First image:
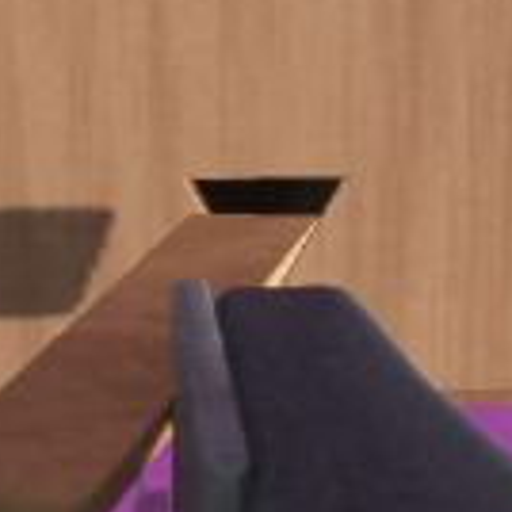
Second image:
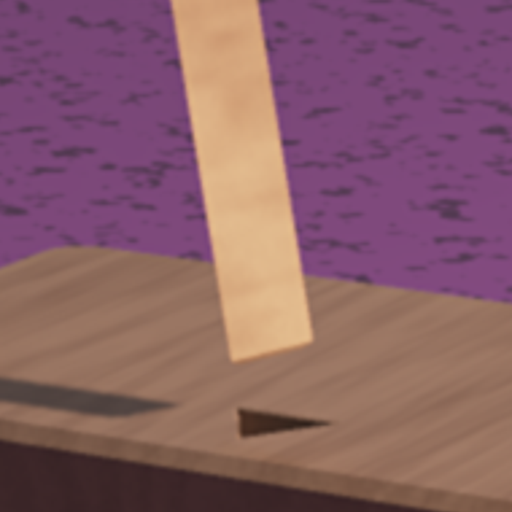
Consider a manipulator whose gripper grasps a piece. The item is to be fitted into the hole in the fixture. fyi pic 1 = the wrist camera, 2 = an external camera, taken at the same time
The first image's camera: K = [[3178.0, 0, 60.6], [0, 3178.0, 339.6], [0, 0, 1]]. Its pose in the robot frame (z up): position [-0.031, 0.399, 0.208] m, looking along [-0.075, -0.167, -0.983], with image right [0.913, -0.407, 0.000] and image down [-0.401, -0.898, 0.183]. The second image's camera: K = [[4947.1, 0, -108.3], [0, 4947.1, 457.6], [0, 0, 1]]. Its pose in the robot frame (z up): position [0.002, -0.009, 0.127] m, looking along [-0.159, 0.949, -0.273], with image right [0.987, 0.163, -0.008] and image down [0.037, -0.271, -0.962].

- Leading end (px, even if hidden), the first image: [256, 250]
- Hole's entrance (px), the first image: [264, 223]
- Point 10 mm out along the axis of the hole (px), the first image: [275, 249]
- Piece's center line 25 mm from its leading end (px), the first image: [187, 328]
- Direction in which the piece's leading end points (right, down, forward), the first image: [0.20, -0.18, 0.96]
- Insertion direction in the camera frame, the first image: [0.00, -0.18, 0.98]
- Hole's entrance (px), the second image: [272, 422]
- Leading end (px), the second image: [259, 355]
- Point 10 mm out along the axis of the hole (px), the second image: [273, 300]
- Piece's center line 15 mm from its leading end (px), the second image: [228, 169]
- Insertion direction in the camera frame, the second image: [0.01, 0.96, 0.27]
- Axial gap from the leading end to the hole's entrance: 6 mm
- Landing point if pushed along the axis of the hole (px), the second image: [258, 423]
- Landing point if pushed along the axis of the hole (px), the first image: [250, 236]

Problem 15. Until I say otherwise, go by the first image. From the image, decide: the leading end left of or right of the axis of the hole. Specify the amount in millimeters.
1 mm left

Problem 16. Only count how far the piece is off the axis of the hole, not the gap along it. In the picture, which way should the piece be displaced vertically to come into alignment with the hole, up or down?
Up

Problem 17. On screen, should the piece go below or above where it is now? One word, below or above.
above

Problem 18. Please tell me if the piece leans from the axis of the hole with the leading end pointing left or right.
Right

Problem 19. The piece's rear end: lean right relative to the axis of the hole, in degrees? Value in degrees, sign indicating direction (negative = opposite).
-11
